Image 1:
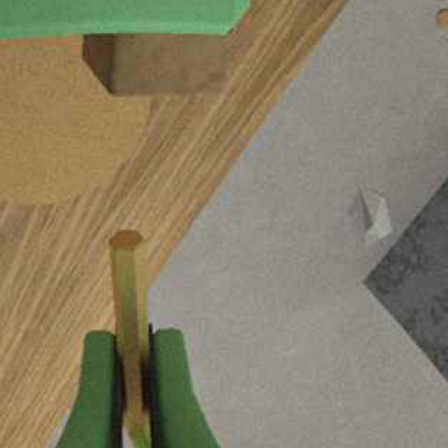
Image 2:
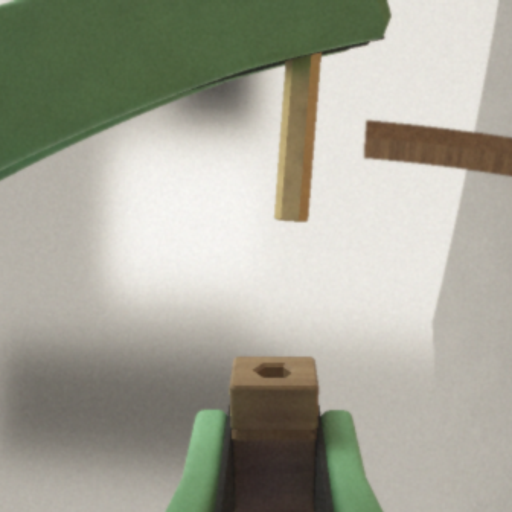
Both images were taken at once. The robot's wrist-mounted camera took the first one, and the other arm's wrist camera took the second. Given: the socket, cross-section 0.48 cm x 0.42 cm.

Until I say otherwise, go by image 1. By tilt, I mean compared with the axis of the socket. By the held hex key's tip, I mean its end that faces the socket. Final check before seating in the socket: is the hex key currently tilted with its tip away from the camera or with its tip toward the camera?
It is tilted with its tip 6° toward the camera.
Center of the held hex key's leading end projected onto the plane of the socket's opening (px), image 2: (289, 370)
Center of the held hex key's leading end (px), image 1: (126, 238)
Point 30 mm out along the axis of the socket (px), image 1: (127, 317)
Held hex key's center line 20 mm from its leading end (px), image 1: (133, 352)
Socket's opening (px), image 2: (274, 369)
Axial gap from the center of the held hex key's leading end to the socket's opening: 19.9 mm

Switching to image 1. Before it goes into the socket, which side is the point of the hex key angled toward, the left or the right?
It's angled toward the left.
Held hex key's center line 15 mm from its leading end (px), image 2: (300, 100)
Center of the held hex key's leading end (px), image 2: (290, 221)

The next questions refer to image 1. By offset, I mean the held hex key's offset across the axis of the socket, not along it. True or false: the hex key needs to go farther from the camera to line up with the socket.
False

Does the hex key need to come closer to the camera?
Yes.
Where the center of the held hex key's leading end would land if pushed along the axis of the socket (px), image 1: (141, 69)
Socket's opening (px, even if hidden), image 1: (149, 76)

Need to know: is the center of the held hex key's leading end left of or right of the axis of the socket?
Left

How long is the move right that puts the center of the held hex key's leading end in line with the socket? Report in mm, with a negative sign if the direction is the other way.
0.8

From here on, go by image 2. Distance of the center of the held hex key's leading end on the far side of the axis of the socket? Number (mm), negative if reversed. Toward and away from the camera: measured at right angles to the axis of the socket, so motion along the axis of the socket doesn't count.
-0.2
